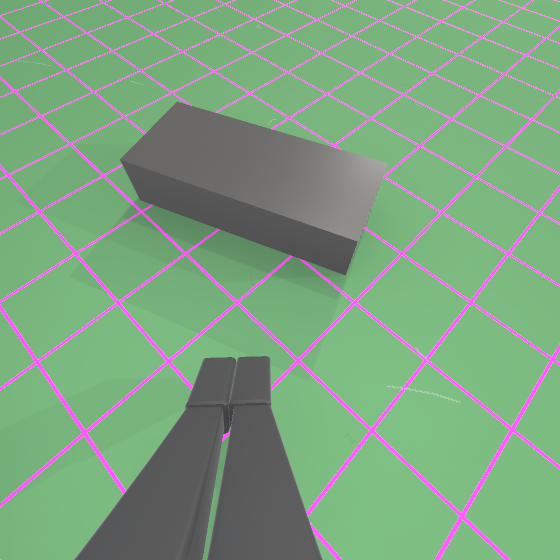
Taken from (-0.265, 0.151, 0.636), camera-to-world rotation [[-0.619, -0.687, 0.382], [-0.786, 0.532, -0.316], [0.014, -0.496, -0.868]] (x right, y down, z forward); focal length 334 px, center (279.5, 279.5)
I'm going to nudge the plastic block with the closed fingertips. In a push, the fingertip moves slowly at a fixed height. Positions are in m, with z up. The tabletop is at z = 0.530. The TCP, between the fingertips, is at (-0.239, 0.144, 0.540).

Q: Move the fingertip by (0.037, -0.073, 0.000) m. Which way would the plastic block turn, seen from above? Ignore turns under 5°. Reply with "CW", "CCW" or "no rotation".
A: CCW
